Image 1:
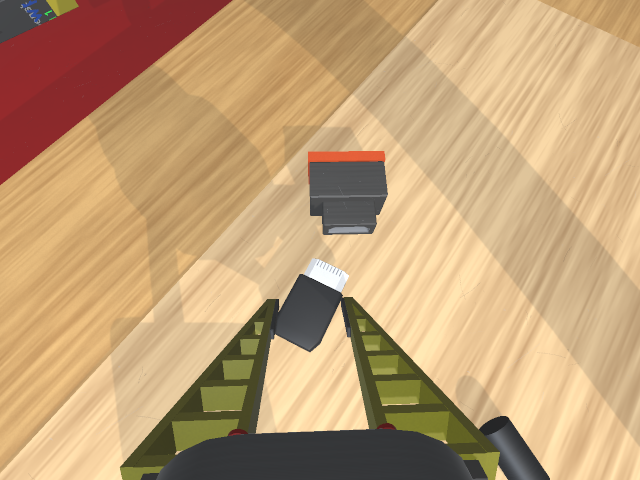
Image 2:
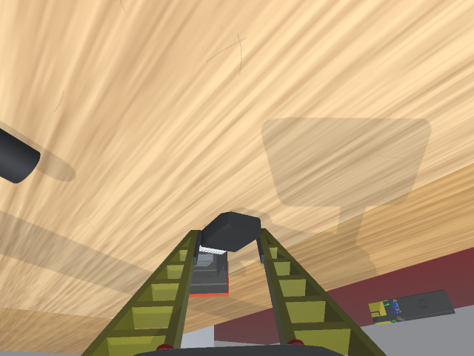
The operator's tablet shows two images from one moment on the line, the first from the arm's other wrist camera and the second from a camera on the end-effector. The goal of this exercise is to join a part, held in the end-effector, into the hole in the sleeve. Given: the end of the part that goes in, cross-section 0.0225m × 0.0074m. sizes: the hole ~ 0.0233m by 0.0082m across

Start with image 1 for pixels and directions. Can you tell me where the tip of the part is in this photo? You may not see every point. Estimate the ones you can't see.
(330, 267)
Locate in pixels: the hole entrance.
(349, 229)
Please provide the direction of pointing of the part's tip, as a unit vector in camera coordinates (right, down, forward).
[0.44, -0.81, 0.39]
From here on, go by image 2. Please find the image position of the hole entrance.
(196, 260)
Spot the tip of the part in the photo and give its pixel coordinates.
(210, 247)
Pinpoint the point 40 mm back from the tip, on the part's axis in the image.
(240, 225)
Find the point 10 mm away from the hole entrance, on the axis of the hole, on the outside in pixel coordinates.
(194, 255)
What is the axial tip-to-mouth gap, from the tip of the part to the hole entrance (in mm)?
22.3 mm
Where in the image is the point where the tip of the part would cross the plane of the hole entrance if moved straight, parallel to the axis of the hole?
(212, 259)
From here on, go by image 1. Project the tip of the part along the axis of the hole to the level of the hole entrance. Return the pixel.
(329, 230)
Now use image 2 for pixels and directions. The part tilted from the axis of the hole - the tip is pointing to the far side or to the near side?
Far side
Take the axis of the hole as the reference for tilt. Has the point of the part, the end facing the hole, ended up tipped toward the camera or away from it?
Away from it
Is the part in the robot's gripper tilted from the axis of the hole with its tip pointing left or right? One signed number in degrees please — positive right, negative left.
-27
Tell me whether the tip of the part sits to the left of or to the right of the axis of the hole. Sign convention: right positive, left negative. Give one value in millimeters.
11.4
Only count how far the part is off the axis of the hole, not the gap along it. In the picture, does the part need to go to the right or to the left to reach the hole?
It needs to go to the left.
